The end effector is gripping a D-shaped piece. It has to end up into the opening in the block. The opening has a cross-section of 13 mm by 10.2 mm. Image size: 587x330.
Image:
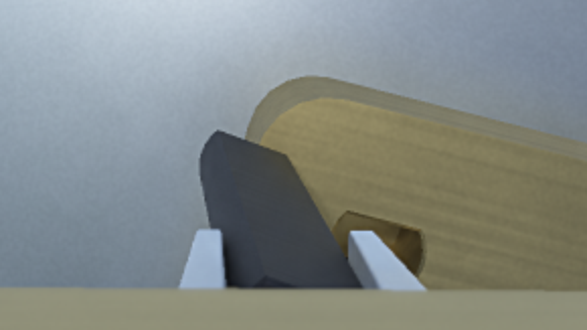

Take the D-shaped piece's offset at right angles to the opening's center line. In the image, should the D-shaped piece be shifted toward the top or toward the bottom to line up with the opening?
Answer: Toward the bottom
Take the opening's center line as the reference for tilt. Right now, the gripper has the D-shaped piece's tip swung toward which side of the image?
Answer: Left
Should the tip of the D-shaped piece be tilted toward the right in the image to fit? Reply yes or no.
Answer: yes
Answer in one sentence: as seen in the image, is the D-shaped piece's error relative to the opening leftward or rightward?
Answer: Its error is leftward.
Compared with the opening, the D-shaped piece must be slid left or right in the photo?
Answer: Right
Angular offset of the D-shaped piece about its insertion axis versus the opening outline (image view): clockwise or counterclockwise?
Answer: clockwise
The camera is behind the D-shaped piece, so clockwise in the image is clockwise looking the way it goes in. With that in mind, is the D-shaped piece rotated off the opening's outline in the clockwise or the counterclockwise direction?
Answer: It's rotated off in the clockwise direction.
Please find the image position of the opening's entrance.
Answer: (377,249)
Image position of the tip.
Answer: (243,166)
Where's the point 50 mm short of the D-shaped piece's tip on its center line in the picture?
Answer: (279,259)
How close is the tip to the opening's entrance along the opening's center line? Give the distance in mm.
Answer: 0.4 mm
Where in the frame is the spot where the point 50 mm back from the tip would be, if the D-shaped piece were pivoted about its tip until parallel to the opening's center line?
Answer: (261,262)
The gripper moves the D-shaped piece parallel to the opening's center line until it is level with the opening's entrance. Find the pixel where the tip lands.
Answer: (243,165)
